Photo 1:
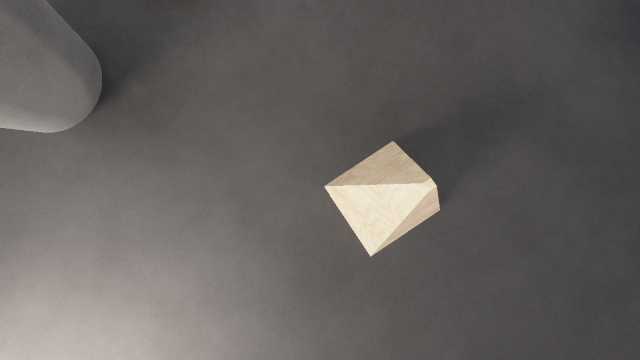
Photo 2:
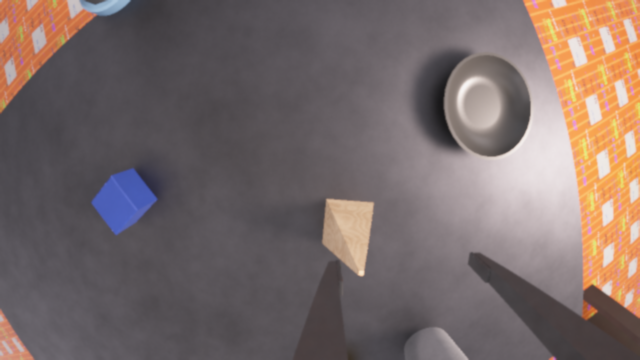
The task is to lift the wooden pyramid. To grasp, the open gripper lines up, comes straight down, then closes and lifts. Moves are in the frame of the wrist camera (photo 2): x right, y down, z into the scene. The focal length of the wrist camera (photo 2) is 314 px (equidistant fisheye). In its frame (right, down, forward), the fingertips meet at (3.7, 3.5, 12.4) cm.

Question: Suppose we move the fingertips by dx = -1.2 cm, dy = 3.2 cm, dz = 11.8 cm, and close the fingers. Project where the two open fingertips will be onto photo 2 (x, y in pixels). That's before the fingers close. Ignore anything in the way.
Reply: (315, 265) and (386, 262)

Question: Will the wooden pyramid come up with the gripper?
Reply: Yes

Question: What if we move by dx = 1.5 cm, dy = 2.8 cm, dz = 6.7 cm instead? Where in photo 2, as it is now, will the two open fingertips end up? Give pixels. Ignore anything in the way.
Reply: (356, 279) and (441, 273)

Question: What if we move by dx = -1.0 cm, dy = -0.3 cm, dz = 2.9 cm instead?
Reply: (316, 244) and (426, 240)

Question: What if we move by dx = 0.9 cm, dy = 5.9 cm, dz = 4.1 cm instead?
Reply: (349, 341) and (441, 333)

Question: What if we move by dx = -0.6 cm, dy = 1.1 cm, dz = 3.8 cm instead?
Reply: (324, 267) and (427, 263)

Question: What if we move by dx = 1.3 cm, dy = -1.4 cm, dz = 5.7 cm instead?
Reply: (355, 216) and (446, 213)

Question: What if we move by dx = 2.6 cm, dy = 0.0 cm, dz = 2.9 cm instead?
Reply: (386, 249) and (485, 242)

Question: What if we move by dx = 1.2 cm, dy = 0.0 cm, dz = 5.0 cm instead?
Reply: (355, 242) and (449, 237)

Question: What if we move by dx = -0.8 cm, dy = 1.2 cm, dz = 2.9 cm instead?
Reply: (319, 273) and (427, 268)
